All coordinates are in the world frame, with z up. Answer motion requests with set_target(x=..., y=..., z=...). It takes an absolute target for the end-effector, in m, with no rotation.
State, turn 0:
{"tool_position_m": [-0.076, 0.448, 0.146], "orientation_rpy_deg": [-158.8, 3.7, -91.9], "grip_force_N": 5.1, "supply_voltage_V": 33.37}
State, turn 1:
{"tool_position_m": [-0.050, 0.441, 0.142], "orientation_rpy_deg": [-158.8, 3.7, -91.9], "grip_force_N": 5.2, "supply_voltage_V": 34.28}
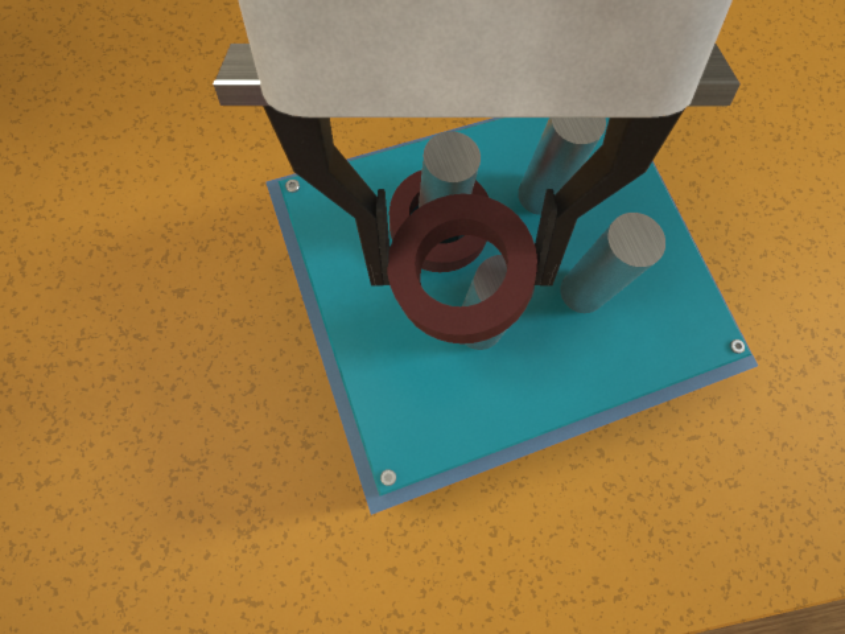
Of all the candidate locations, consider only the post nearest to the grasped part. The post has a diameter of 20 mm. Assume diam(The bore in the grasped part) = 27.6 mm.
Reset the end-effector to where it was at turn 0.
set_target(x=-0.076, y=0.448, z=0.146)

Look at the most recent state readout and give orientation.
[-158.8, 3.7, -91.9]

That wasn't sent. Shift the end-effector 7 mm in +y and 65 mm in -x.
set_target(x=-0.115, y=0.448, z=0.142)
